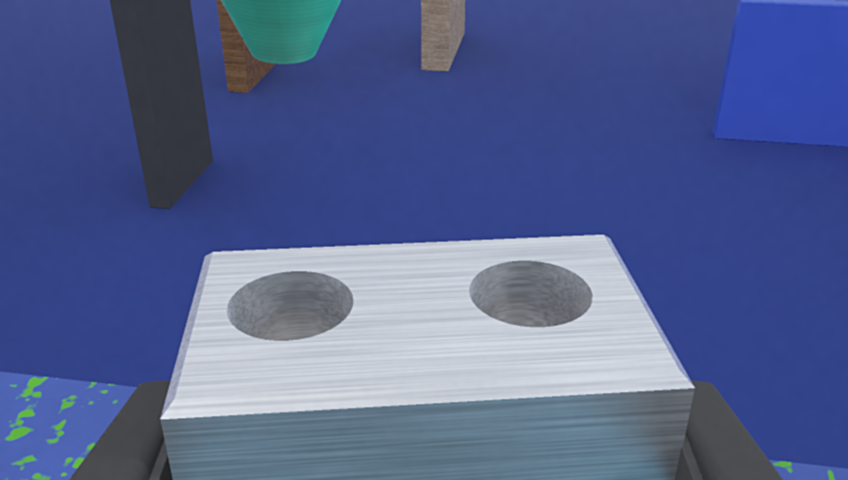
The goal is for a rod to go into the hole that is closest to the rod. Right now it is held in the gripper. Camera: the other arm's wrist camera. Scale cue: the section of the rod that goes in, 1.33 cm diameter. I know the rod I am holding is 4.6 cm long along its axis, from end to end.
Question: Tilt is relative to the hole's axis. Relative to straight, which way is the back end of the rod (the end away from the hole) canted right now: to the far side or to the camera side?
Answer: Camera side
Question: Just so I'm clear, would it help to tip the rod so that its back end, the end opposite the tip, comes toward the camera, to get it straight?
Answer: No
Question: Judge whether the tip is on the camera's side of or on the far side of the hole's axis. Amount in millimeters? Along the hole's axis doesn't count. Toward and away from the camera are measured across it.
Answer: Far side, 0.2 mm
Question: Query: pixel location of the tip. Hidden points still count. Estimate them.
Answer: (283, 52)
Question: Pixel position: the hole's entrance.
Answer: (290, 303)
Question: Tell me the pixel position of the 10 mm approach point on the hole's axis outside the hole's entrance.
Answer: (282, 221)
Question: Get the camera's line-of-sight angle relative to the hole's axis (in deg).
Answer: 57 degrees
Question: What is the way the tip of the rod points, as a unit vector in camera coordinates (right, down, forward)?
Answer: [-0.05, 0.84, 0.54]
